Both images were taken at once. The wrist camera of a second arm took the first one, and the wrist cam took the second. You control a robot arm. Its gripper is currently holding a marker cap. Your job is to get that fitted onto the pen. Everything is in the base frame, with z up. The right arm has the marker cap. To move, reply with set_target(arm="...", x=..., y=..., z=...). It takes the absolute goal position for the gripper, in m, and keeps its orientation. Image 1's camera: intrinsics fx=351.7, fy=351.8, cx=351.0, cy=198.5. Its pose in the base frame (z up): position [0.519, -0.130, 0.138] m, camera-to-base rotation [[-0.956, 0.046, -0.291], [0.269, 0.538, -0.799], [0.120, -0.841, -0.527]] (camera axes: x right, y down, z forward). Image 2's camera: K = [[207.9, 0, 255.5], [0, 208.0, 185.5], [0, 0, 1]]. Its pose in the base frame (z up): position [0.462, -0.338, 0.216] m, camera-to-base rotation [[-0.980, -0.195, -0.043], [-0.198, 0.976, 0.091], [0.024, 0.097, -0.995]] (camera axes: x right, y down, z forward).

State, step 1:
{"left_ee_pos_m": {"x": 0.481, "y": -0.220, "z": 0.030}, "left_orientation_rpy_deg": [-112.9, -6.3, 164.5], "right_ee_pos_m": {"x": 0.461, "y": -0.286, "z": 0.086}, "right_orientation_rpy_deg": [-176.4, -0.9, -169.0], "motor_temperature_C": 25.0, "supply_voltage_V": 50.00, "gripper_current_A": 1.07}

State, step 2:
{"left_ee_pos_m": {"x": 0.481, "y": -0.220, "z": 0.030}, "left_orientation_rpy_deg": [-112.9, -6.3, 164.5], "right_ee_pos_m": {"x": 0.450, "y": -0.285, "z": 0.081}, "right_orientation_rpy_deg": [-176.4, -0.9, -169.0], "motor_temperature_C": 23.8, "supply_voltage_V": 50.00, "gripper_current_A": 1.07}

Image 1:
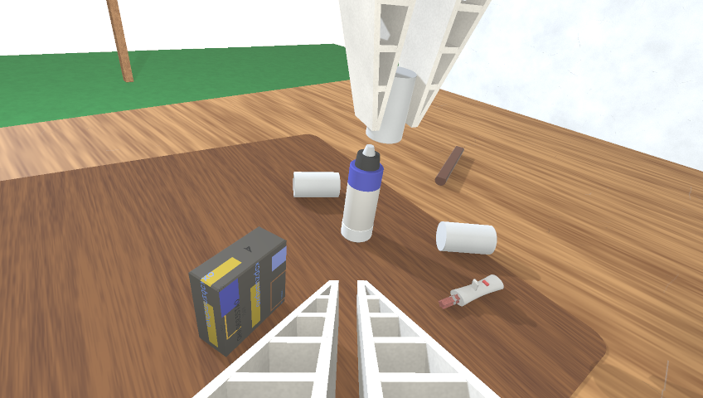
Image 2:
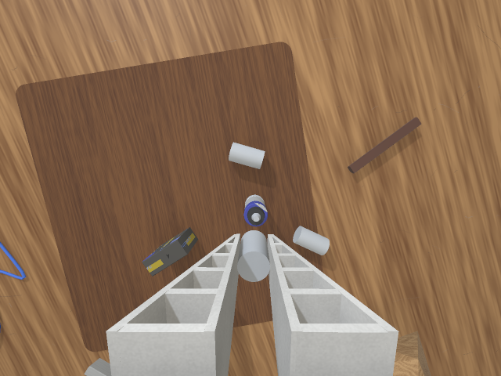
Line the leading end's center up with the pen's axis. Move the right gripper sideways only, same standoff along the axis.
set_target(arm="right", x=0.451, y=-0.299, z=0.081)
